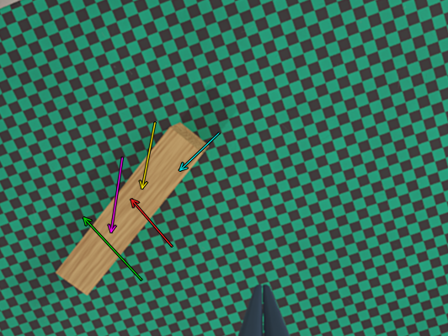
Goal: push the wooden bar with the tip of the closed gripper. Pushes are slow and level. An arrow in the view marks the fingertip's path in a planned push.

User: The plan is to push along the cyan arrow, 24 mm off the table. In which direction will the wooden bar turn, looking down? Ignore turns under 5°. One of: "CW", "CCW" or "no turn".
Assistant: no turn
